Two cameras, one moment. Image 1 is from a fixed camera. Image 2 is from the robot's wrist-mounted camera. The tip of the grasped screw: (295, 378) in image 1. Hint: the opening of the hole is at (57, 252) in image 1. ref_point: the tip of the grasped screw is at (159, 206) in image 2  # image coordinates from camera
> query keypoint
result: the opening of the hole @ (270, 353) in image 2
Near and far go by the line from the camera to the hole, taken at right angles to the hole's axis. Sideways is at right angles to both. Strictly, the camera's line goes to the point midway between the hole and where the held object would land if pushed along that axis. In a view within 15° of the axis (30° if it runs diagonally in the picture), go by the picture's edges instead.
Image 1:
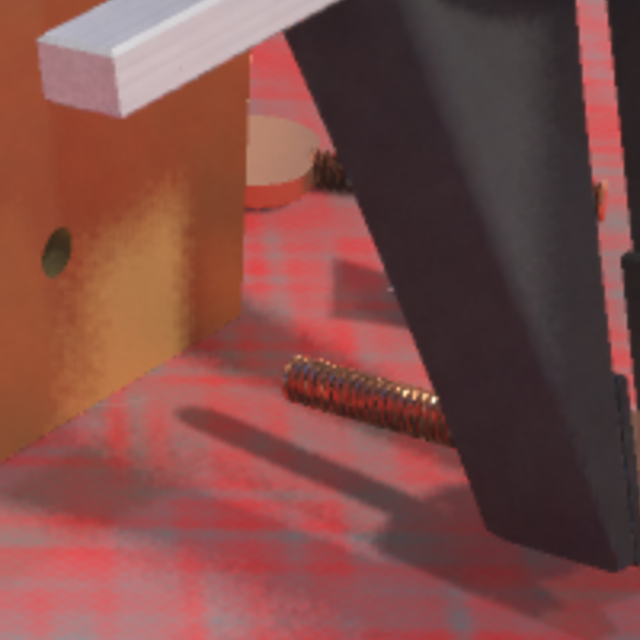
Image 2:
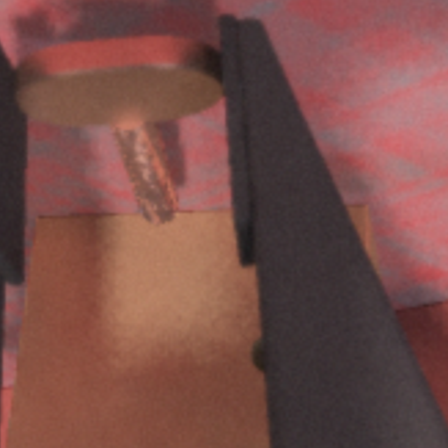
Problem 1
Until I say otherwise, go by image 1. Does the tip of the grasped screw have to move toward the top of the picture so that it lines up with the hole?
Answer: yes
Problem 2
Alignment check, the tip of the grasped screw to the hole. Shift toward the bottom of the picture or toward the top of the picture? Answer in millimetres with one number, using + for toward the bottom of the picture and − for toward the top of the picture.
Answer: -4
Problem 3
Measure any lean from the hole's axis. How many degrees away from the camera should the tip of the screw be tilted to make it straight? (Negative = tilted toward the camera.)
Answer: -9°
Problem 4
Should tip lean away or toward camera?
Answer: toward
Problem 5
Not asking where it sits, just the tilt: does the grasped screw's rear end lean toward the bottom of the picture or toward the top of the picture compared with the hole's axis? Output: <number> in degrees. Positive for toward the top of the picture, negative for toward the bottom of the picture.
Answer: 2
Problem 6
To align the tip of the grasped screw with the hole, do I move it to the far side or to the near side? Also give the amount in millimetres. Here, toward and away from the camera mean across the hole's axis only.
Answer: 15 mm to the near side
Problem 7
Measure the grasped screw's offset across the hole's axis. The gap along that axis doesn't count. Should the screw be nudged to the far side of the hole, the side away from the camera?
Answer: No
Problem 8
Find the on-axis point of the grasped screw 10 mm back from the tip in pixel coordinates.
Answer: (373, 400)
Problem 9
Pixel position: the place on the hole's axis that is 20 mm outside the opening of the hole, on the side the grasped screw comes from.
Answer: (222, 307)
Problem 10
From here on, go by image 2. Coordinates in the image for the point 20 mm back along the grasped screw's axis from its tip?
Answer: (143, 153)
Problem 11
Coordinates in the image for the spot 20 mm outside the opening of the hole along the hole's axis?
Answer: (247, 300)
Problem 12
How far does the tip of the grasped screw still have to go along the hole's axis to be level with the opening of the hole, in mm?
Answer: 22 mm
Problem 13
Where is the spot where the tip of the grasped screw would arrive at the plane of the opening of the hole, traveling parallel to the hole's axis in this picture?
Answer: (192, 270)
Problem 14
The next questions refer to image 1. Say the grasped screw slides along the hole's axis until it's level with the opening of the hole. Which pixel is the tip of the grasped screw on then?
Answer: (117, 318)
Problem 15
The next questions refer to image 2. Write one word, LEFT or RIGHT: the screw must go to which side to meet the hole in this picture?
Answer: RIGHT
